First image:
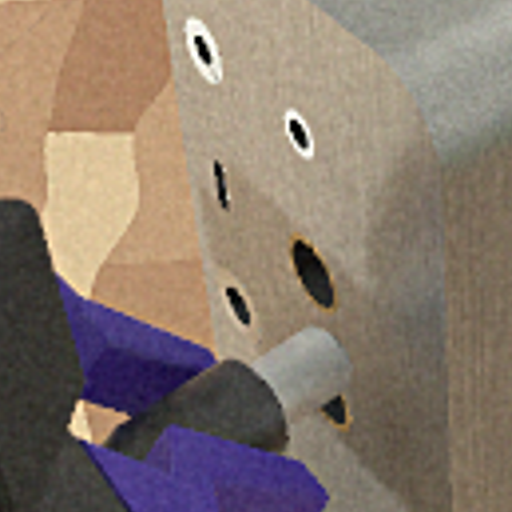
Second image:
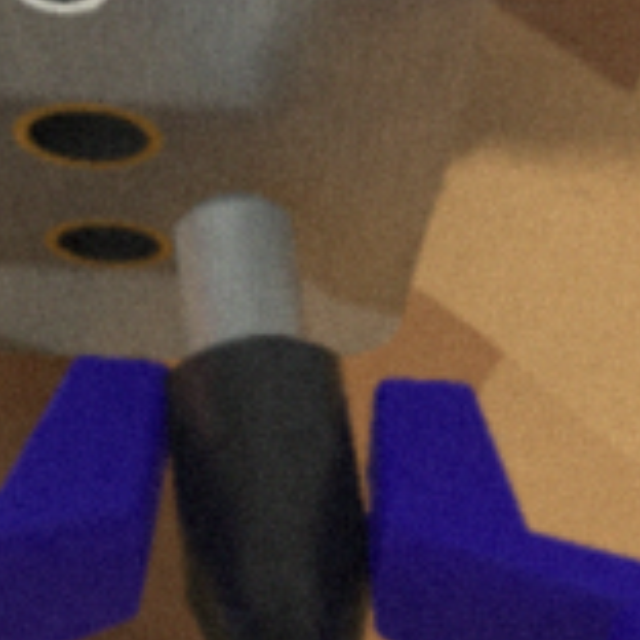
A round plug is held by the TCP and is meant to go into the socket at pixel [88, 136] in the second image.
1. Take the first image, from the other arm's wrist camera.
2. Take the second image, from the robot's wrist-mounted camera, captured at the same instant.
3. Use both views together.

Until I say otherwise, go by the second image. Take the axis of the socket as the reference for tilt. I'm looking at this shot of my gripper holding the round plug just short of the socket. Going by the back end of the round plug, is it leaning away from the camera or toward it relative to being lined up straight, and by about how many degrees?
Toward the camera, 5°

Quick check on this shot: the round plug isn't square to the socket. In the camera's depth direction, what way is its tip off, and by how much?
Away from the camera, 5°

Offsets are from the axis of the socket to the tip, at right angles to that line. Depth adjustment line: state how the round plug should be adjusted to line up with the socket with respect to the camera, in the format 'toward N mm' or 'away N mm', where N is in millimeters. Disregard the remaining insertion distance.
toward 1.9 mm

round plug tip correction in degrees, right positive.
8

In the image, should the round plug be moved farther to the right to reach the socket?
No
